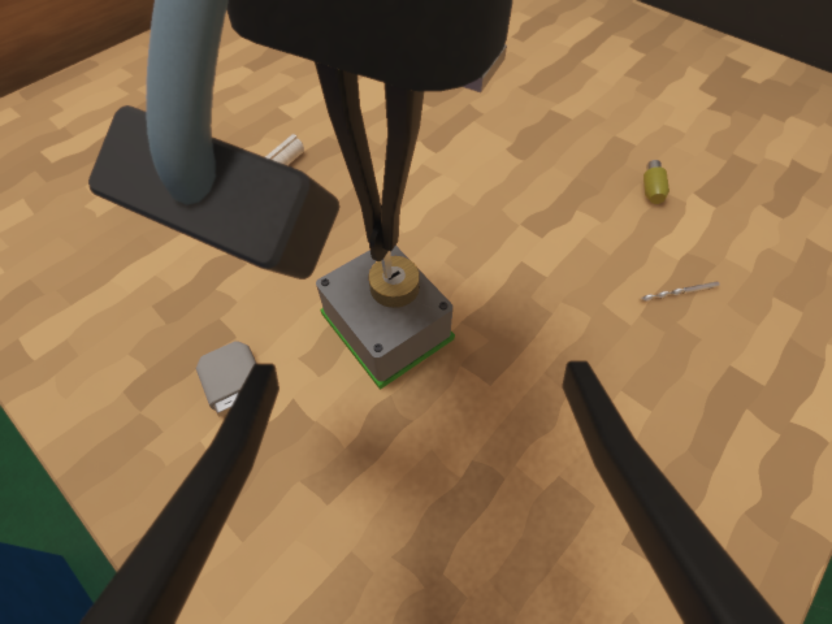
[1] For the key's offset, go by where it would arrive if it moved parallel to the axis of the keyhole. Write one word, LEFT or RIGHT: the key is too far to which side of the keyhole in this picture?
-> LEFT
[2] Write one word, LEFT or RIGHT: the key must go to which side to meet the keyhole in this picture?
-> RIGHT
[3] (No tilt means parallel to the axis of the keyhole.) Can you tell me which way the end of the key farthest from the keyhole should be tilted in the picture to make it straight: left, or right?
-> Right
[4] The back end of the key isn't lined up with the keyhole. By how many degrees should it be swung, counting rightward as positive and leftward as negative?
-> +3°
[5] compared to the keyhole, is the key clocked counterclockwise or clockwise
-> counterclockwise
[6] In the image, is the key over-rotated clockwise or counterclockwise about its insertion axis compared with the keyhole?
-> counterclockwise
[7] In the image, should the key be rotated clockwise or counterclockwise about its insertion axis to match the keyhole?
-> clockwise
